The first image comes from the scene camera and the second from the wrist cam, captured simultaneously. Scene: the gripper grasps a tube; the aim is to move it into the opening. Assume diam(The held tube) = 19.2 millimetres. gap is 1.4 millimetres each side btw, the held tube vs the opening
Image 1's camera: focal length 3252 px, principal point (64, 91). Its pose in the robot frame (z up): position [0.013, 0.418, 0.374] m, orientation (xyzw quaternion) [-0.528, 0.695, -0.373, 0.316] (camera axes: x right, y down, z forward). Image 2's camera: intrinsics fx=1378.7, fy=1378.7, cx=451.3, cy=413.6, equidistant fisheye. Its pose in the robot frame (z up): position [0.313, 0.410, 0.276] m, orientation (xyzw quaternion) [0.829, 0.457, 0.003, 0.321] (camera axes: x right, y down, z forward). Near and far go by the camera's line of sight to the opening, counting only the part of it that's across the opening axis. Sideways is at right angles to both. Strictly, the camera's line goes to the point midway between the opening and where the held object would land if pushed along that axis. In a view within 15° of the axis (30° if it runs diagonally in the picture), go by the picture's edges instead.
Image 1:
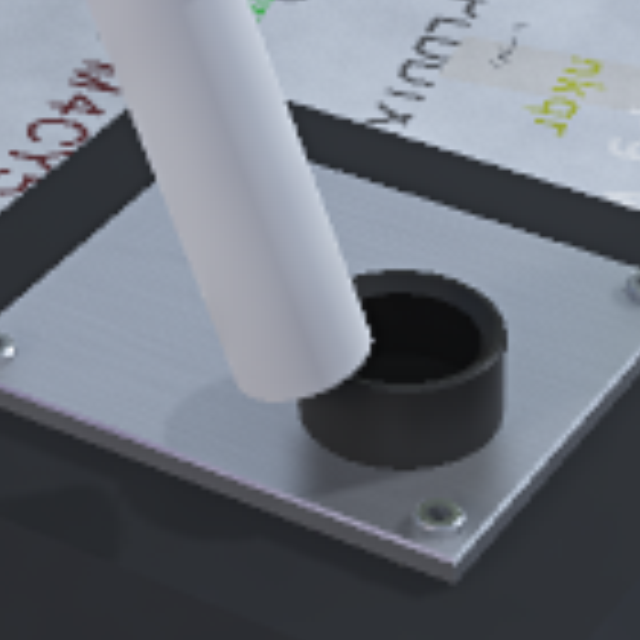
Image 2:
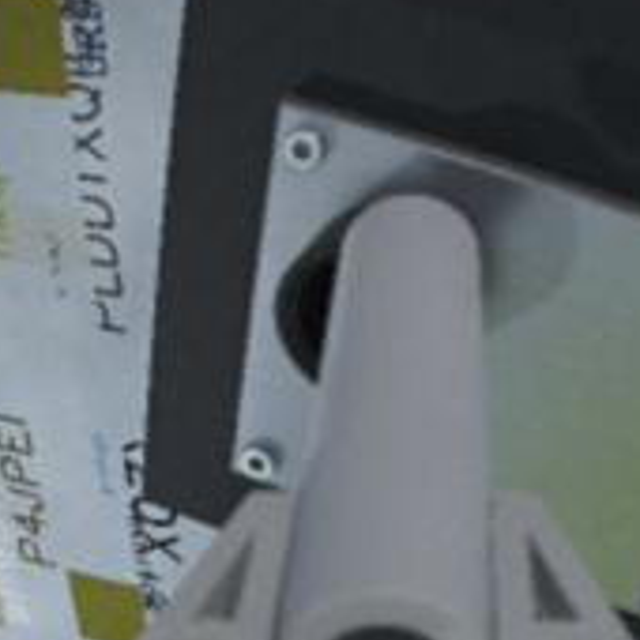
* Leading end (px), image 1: (302, 357)
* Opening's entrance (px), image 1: (401, 327)
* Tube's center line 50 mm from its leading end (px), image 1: (184, 46)
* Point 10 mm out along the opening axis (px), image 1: (402, 267)
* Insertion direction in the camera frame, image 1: [0.05, 0.85, 0.52]
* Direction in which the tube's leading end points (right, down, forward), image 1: [0.33, 0.83, 0.45]
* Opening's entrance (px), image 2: (360, 330)
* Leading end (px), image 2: (410, 258)
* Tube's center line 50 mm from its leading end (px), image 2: (398, 445)
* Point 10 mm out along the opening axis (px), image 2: (337, 364)
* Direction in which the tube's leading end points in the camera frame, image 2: [0.00, -0.50, 0.86]
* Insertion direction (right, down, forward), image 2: [0.29, -0.54, 0.79]
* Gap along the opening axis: 3.0 mm
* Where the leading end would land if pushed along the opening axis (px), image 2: (417, 249)
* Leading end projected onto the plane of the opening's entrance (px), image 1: (303, 374)

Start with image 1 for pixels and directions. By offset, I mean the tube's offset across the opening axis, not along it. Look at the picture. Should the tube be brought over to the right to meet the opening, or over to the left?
right

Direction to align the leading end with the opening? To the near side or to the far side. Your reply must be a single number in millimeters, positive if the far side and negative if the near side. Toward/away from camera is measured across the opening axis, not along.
11.1

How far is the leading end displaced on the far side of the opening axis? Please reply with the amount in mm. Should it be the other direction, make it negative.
-11.1

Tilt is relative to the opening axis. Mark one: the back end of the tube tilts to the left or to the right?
left

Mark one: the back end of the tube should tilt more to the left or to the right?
right

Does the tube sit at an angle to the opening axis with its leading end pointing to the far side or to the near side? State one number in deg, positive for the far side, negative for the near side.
-2

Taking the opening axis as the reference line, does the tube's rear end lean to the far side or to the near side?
Far side

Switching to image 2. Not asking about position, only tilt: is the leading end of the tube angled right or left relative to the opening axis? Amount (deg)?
Left, 12°

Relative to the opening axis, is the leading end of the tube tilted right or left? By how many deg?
Left, 12°
